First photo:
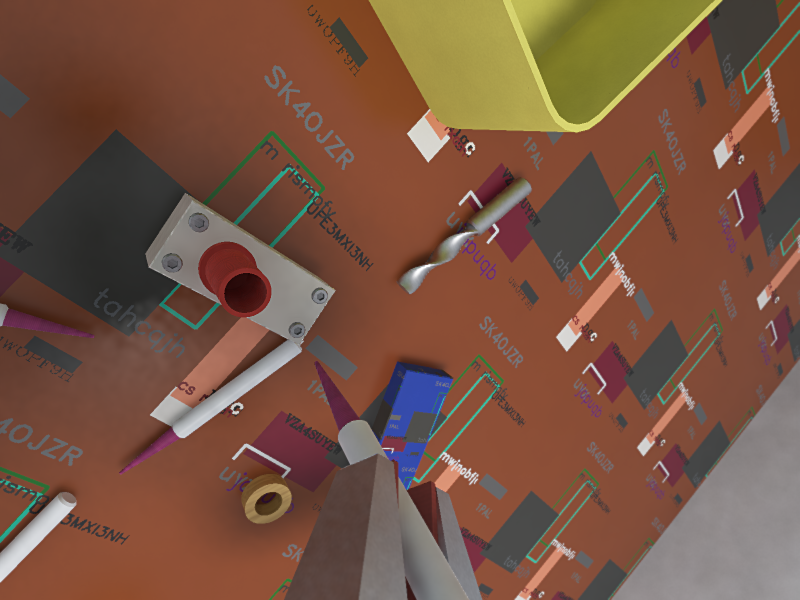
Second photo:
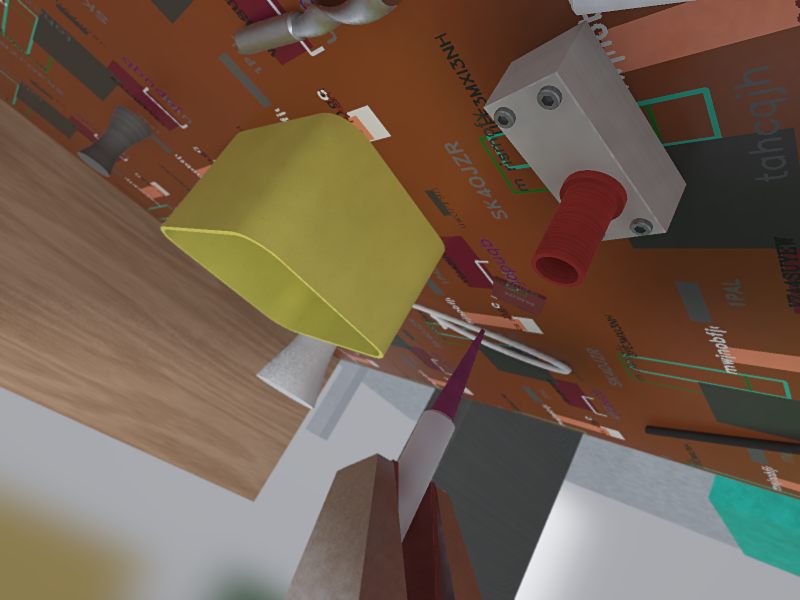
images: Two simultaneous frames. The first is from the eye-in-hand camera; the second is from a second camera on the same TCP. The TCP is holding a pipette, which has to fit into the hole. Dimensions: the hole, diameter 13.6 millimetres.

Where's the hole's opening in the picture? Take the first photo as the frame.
(245, 293)
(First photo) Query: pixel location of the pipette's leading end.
(316, 362)
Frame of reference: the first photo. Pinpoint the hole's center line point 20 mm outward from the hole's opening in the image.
(261, 313)
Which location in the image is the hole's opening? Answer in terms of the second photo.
(556, 270)
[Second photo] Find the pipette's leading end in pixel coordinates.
(482, 330)
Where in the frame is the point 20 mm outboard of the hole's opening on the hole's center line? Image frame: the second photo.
(530, 324)
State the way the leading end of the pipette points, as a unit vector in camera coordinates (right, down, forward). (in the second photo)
[0.45, -0.73, 0.51]
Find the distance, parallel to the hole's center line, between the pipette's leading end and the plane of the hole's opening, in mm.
33.5 mm
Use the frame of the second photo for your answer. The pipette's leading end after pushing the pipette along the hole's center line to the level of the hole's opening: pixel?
(533, 234)
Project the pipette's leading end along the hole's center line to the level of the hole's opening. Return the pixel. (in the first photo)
(283, 323)
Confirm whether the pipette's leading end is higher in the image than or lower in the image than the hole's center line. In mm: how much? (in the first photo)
12.8 mm lower
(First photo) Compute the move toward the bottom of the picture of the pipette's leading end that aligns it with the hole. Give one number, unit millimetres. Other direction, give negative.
-12.8
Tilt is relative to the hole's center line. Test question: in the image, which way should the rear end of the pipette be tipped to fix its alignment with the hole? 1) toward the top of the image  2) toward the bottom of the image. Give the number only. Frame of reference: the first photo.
1
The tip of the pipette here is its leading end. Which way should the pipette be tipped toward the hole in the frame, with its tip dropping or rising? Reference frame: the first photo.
dropping
